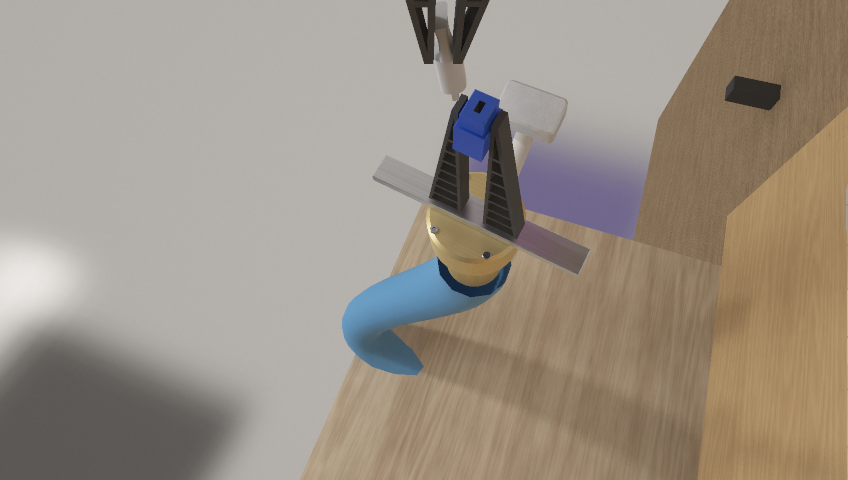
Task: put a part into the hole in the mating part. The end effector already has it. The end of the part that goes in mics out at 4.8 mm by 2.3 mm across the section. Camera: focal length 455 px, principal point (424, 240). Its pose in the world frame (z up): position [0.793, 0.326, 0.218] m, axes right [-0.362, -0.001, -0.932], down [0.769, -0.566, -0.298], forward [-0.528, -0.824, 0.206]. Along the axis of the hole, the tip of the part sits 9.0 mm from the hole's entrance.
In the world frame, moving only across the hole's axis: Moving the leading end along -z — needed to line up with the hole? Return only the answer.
Yes
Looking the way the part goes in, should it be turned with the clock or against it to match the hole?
With it
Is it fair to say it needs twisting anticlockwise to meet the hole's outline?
No
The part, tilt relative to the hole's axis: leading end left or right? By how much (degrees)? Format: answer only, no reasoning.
Right, 9°
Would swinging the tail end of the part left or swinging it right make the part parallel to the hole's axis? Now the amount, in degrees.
Right, 9°
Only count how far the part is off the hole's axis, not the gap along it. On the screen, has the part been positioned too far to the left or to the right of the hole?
It has been positioned too far to the left.
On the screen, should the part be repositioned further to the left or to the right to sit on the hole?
It should be repositioned further to the right.
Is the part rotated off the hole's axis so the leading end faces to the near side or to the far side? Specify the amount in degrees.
Near side, 5°
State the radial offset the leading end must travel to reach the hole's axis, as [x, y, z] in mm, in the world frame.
[-4.3, 0.8, -7.8]
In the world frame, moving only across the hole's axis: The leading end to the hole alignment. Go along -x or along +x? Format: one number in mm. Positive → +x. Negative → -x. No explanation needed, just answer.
-4.3
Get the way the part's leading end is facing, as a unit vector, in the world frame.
[-0.24, -0.96, -0.12]
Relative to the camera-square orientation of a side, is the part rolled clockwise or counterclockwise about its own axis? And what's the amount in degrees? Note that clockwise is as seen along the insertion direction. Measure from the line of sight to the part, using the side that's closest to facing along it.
Clockwise, 8°
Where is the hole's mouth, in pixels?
(479, 106)
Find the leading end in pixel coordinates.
(455, 95)
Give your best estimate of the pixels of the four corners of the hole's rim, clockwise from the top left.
(479, 100), (486, 102), (479, 113), (473, 110)
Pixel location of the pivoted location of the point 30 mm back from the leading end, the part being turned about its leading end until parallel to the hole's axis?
(457, 30)
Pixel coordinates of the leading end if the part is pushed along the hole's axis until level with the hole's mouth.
(455, 110)
